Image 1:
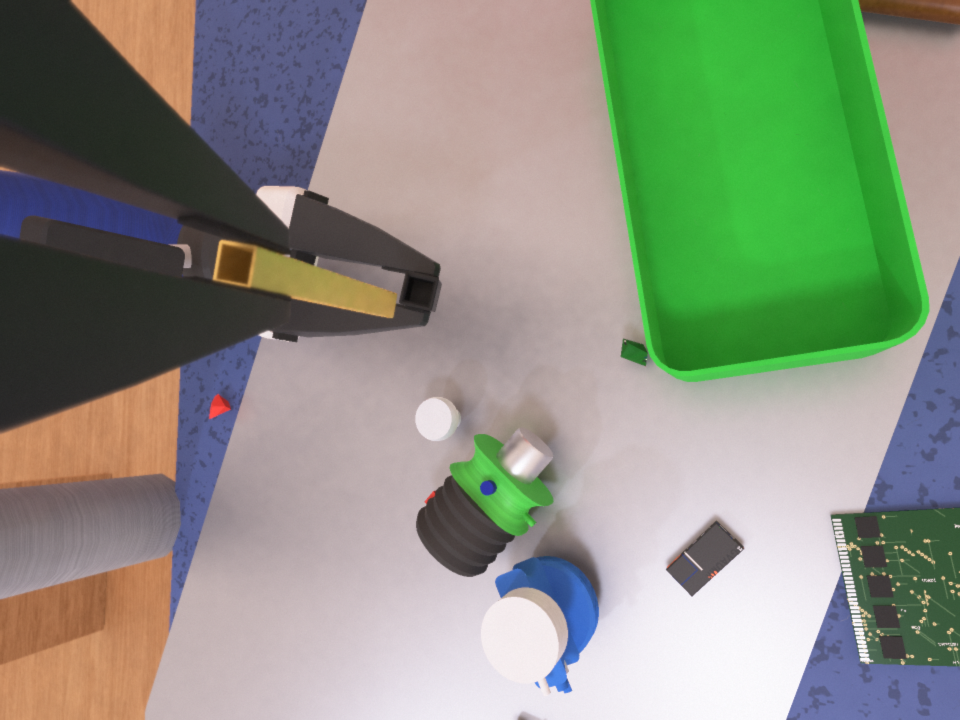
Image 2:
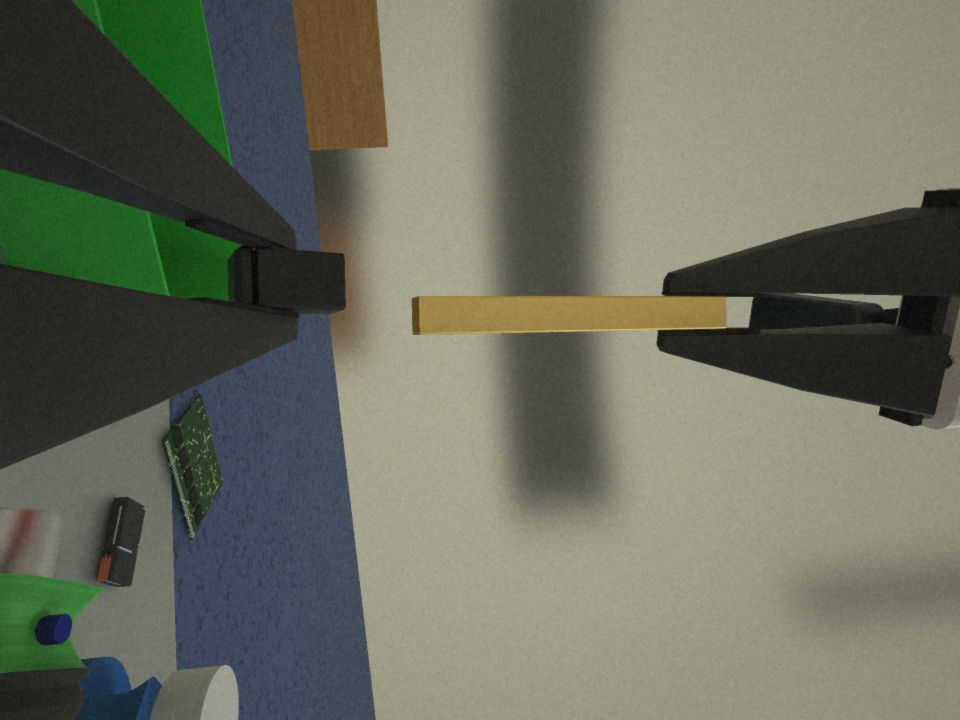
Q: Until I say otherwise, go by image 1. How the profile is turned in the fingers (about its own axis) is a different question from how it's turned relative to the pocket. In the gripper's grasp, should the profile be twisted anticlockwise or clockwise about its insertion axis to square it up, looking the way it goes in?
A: Anticlockwise
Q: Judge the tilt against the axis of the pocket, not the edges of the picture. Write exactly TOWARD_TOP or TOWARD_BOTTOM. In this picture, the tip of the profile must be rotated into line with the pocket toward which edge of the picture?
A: TOWARD_TOP
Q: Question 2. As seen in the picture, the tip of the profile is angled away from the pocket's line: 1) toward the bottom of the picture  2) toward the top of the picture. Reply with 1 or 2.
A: 1
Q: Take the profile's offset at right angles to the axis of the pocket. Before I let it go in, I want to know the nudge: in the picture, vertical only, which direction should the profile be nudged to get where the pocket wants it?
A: Up
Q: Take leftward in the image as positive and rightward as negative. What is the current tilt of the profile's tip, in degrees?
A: -12°
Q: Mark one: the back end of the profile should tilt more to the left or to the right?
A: right
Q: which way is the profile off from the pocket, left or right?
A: left
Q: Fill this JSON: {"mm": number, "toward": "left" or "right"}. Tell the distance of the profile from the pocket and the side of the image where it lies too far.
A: {"mm": 12.3, "toward": "left"}
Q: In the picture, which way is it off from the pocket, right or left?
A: left
